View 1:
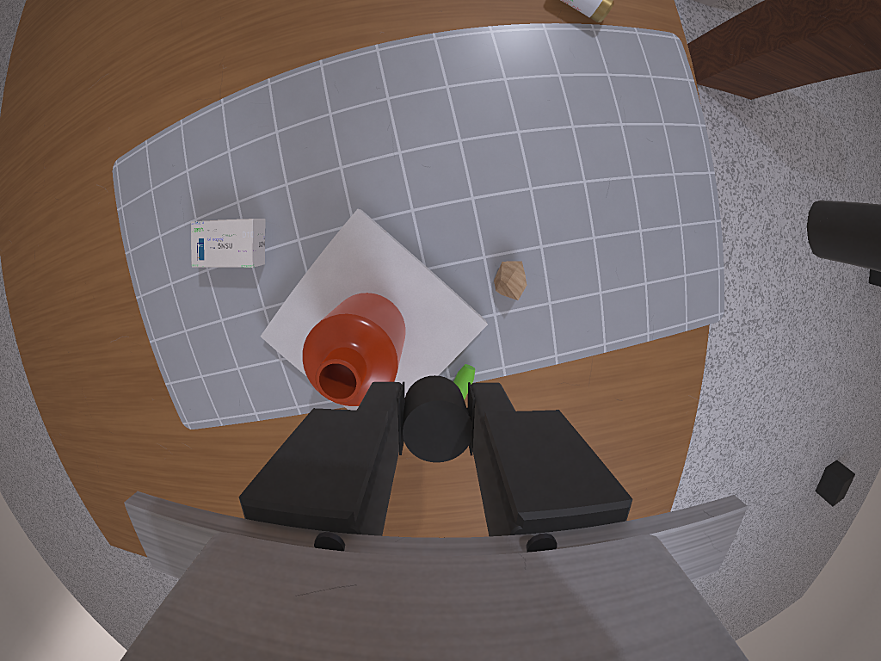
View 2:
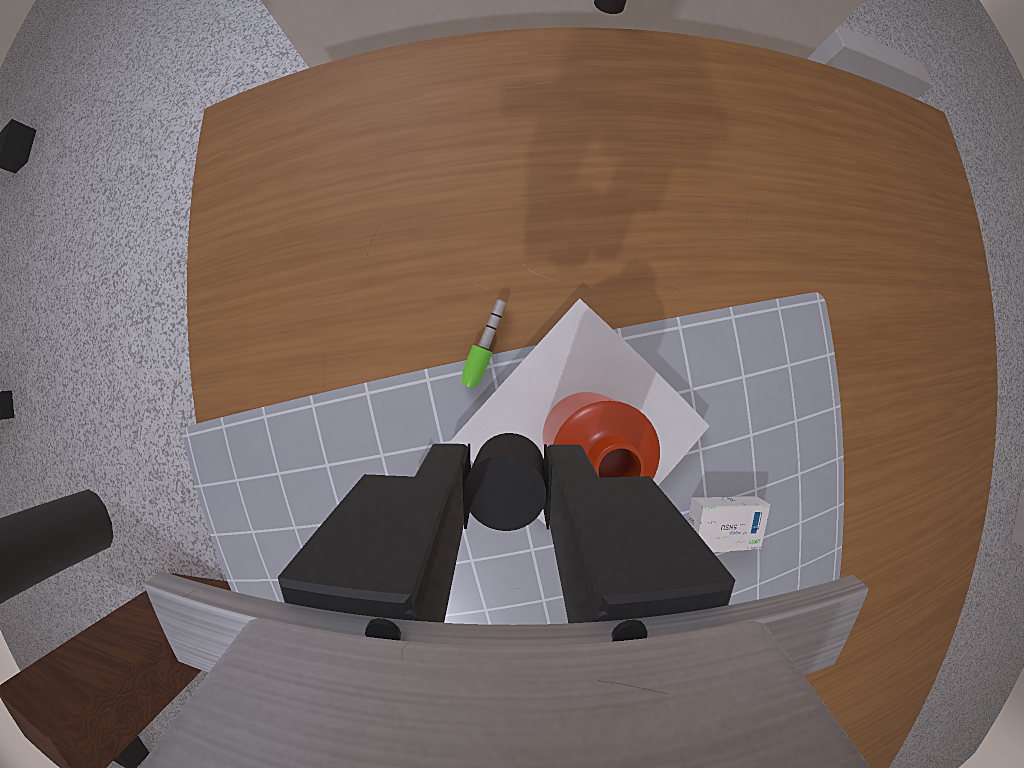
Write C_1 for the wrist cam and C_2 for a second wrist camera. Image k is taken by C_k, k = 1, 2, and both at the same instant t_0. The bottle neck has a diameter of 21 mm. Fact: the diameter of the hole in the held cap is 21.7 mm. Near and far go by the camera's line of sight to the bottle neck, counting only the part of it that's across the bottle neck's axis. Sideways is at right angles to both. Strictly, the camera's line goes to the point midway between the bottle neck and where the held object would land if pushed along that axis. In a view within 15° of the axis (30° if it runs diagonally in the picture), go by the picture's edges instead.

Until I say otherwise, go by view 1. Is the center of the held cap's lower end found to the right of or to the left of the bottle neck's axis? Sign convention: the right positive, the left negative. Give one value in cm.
4.2
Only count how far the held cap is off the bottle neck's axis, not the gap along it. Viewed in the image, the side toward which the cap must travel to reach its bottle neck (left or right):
Left
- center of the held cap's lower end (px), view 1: (433, 403)
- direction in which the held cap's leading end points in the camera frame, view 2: [0.05, -0.13, 0.99]
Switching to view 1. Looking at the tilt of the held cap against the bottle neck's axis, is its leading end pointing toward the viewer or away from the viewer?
away
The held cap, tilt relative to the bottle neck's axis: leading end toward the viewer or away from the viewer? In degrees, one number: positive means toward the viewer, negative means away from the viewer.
-5
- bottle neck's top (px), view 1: (337, 381)
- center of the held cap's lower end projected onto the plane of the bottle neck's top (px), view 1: (433, 392)
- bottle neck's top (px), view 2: (620, 470)
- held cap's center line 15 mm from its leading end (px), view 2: (507, 480)
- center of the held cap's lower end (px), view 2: (509, 465)
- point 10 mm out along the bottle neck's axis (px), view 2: (626, 476)
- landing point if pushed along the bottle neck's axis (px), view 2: (510, 459)
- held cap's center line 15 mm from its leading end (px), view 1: (436, 418)
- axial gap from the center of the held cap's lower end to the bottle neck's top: 1.0 cm
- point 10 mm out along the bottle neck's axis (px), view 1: (332, 391)
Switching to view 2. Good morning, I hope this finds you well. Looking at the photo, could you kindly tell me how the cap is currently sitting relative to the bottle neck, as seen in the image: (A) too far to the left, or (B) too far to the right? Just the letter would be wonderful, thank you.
A
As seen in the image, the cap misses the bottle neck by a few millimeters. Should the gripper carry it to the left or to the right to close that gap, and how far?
To the right, 36 mm
